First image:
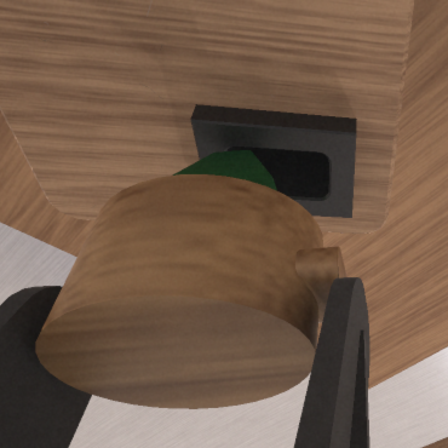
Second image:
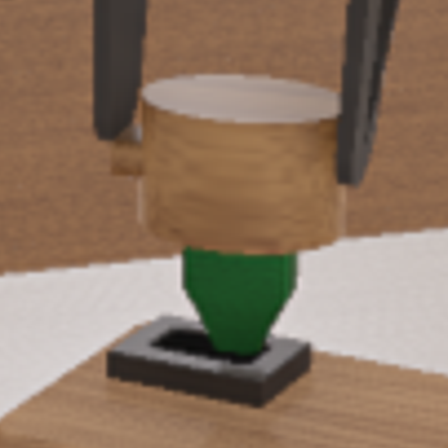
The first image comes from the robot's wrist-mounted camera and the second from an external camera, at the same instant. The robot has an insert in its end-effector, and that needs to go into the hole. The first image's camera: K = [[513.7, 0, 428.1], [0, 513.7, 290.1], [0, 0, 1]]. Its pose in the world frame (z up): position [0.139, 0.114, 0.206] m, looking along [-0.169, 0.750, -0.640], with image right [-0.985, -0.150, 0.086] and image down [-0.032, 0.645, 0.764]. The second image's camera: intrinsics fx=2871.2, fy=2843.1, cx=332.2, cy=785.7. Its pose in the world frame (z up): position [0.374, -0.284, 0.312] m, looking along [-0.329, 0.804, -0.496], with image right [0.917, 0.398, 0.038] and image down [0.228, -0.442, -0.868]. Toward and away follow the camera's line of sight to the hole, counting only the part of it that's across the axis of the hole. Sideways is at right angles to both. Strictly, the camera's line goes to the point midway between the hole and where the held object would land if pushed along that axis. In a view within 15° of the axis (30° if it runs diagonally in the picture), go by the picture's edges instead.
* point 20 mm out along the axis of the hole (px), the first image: [269, 239]
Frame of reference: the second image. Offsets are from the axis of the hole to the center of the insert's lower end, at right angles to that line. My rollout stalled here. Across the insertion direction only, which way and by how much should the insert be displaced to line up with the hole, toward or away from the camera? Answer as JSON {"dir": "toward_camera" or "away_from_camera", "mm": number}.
{"dir": "away_from_camera", "mm": 8.0}
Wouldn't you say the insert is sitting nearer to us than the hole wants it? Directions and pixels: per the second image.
Yes
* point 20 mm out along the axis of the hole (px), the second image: [212, 246]
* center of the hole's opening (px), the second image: [210, 345]
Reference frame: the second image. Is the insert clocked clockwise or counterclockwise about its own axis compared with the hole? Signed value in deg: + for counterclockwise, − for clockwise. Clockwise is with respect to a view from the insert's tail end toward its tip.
10
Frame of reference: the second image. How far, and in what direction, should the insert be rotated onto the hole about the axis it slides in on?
10 degrees clockwise
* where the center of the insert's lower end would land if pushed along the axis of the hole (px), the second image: [238, 361]
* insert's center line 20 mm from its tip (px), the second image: [241, 247]
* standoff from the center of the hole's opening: 0.27 cm
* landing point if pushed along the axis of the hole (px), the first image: [236, 152]
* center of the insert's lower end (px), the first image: [234, 160]
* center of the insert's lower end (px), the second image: [238, 348]
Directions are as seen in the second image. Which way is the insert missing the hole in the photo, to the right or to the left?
It's missing it to the right.
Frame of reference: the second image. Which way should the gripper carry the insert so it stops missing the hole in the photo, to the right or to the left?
It should carry it to the left.
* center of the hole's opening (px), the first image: [279, 174]
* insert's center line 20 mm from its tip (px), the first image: [217, 227]
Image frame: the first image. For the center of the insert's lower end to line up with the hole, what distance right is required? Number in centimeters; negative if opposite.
0.92
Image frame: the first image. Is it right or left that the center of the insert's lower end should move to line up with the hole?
right
